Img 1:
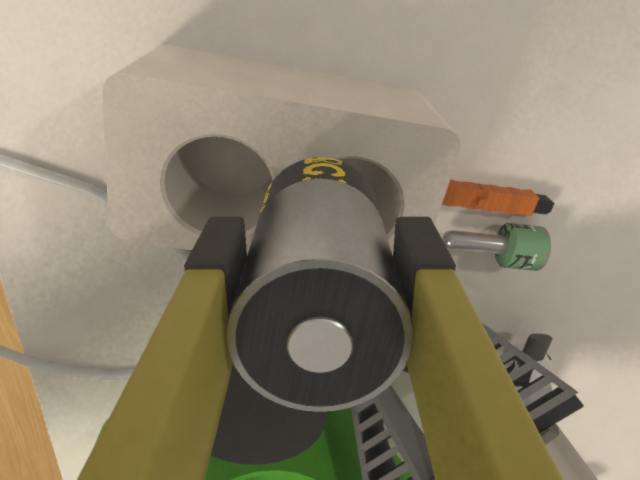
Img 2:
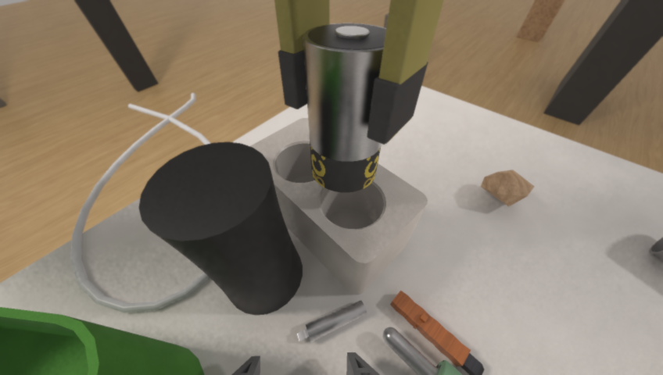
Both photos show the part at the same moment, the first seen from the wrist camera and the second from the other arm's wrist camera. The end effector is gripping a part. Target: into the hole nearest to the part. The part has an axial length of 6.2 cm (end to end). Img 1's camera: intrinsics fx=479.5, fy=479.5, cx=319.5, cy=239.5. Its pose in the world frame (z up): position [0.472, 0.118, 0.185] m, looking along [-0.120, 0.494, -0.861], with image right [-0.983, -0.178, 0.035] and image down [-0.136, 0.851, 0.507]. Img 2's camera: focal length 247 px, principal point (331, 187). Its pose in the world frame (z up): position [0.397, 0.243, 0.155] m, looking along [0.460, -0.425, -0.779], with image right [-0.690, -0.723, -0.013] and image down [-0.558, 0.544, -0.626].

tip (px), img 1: (319, 212)
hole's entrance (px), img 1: (348, 209)
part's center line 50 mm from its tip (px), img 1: (319, 308)
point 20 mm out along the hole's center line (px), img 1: (354, 241)
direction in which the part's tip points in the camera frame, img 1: [0.00, -0.43, 0.90]
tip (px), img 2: (343, 169)
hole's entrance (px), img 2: (352, 199)
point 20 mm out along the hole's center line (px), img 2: (354, 174)
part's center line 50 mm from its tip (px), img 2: (349, 68)
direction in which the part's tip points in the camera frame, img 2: [-0.01, 0.70, 0.72]
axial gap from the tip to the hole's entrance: 12.5 mm
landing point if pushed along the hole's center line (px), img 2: (342, 185)
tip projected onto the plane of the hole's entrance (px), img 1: (318, 194)
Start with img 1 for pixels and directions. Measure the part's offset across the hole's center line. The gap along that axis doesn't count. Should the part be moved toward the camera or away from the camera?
away from the camera
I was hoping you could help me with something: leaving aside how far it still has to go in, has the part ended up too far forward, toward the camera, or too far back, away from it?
forward
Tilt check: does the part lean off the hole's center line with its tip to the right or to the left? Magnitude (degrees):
right, 1°
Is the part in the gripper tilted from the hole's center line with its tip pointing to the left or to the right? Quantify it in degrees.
right, 1°
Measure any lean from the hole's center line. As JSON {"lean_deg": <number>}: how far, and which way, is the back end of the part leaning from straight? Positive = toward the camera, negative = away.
{"lean_deg": 5}
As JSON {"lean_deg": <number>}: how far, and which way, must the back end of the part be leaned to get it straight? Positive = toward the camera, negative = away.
{"lean_deg": -5}
